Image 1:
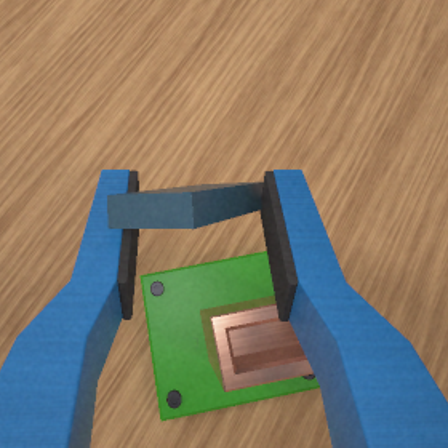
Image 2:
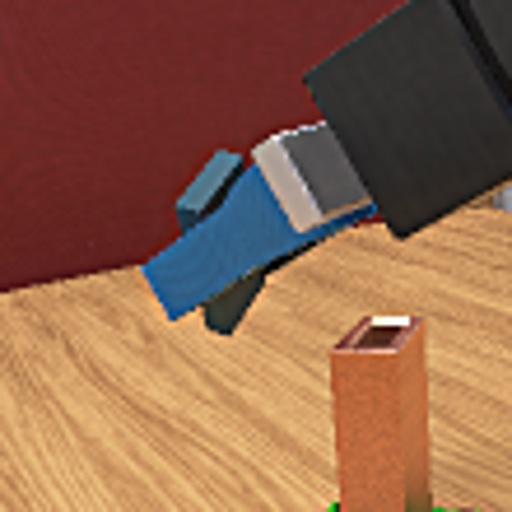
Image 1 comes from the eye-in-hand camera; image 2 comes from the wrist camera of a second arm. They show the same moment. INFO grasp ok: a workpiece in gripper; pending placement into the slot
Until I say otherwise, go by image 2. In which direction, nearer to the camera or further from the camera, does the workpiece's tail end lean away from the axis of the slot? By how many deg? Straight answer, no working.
nearer, 33 degrees

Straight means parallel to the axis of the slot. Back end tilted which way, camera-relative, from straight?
Toward the camera.

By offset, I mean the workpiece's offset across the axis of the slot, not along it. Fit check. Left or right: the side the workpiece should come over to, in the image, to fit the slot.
Right

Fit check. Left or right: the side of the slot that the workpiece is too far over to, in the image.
Left

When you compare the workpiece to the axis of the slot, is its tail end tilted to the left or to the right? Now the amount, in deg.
left, 3 degrees

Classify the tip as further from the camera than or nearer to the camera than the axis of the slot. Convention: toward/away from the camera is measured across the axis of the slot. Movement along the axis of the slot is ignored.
further

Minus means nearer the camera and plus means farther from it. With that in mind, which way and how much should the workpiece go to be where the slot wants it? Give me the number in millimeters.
-9.4 mm

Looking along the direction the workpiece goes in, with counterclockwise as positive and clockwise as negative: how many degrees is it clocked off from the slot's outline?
-11°

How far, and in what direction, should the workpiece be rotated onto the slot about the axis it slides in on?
11 degrees counterclockwise
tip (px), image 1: (234,195)
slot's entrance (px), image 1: (274,341)
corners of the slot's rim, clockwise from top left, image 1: (229,331), (311,314), (321,352), (237,369)
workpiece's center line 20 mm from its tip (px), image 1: (199,201)
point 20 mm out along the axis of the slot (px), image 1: (294,350)
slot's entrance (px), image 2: (378,332)
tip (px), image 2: (237,306)
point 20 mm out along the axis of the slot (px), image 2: (374,248)
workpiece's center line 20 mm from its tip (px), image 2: (224,247)
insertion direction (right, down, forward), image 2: [0.04, 0.91, 0.40]
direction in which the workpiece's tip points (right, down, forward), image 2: [0.02, 0.54, 0.84]
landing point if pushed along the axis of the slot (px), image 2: (239,332)
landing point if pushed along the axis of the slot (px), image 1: (232,200)

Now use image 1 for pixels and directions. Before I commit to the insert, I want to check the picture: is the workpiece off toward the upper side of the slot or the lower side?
It's off toward the upper side in the picture.
